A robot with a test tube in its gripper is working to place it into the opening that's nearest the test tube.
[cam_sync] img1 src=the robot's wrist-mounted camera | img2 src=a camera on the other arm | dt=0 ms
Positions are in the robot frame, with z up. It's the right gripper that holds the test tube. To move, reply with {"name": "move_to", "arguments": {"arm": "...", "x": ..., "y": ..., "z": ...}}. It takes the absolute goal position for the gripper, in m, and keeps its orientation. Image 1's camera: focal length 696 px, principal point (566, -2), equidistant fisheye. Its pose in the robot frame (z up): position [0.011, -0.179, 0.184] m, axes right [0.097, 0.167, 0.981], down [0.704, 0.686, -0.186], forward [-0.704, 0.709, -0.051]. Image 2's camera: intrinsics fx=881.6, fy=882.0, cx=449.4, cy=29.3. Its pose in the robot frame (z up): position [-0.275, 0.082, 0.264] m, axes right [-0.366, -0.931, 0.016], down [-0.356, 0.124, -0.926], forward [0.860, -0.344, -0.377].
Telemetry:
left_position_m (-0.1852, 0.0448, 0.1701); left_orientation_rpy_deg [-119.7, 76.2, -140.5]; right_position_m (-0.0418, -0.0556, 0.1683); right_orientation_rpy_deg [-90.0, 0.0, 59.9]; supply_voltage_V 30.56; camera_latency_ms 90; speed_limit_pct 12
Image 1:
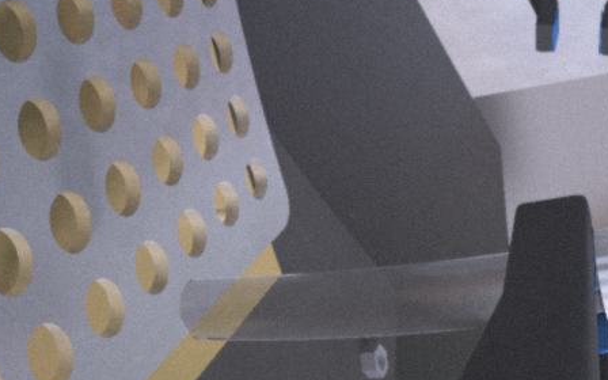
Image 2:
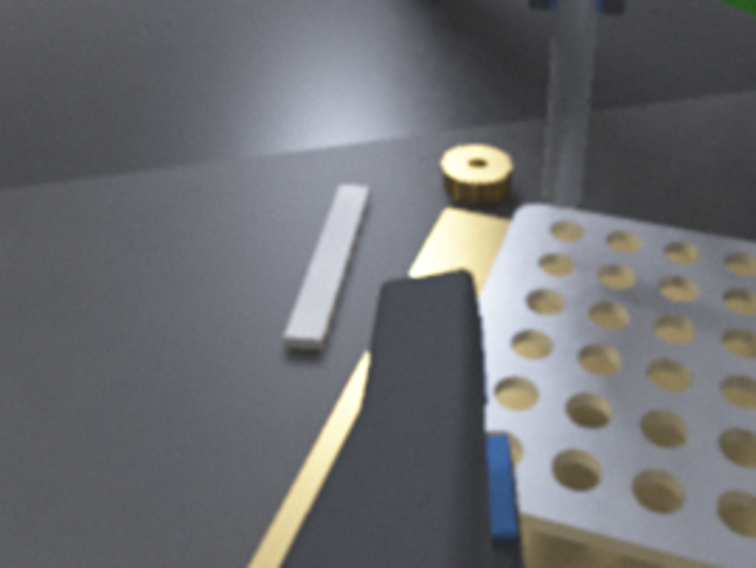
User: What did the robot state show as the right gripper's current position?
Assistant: (-0.0418, -0.0556, 0.1683)
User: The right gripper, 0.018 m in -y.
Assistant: {"name": "move_to", "arguments": {"arm": "right", "x": -0.0418, "y": -0.0736, "z": 0.1683}}
